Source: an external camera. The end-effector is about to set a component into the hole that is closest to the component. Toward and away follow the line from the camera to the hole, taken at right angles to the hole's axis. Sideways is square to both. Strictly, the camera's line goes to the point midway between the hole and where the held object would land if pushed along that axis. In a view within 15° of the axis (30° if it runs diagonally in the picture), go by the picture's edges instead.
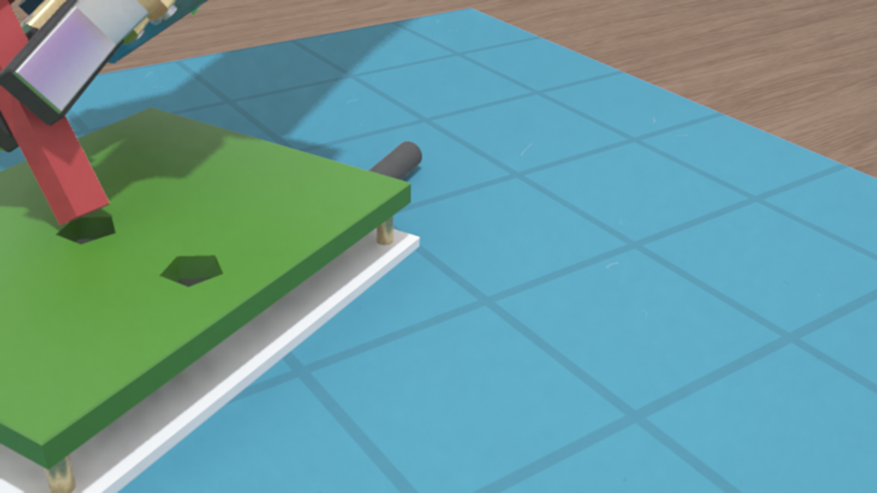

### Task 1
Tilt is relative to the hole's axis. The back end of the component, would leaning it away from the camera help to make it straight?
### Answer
No
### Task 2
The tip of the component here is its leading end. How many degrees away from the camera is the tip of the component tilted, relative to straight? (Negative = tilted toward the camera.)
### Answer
-29.7°
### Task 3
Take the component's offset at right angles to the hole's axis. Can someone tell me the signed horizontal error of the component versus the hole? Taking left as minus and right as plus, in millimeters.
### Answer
+0.6 mm
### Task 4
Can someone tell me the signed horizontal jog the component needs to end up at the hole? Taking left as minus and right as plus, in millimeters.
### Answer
-0.6 mm
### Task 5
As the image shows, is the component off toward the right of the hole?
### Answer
Yes
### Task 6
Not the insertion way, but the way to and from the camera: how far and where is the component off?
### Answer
0.8 mm too far from the camera
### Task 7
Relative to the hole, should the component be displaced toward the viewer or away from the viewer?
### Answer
Toward the viewer
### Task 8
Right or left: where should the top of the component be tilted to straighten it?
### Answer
right
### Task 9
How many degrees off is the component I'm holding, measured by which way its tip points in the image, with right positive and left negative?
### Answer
15.4°
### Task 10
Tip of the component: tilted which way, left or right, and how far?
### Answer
15.4° to the right
